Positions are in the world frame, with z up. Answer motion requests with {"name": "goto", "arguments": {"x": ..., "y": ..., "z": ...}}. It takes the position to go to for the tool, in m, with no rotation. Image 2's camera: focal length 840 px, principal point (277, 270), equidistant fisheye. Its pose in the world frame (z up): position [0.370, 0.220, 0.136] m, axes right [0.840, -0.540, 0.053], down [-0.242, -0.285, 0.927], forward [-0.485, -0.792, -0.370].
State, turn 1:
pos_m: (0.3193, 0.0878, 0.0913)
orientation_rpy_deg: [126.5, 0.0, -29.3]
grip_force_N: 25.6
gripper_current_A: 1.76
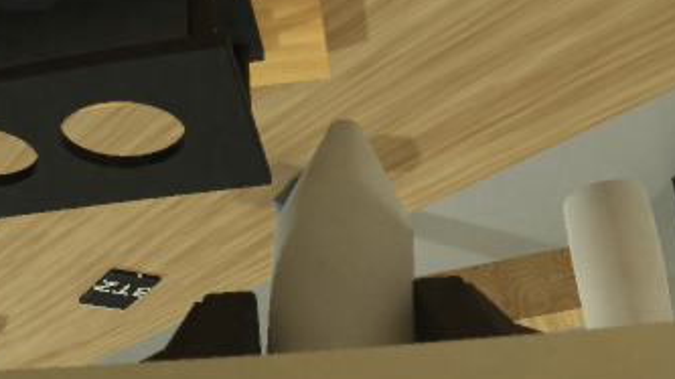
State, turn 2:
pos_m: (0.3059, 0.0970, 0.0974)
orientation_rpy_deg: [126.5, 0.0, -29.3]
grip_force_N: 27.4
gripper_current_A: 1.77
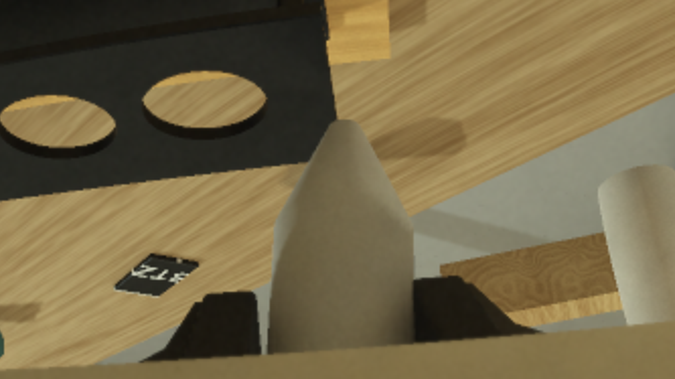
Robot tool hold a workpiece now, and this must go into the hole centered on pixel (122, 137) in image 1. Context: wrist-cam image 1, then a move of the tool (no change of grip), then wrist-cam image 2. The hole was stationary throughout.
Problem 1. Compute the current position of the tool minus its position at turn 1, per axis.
(-0.0134, 0.0092, 0.0061)
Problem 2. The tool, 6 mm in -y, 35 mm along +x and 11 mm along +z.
{"name": "goto", "arguments": {"x": 0.3409, "y": 0.0910, "z": 0.1084}}
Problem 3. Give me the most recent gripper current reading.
1.77 A
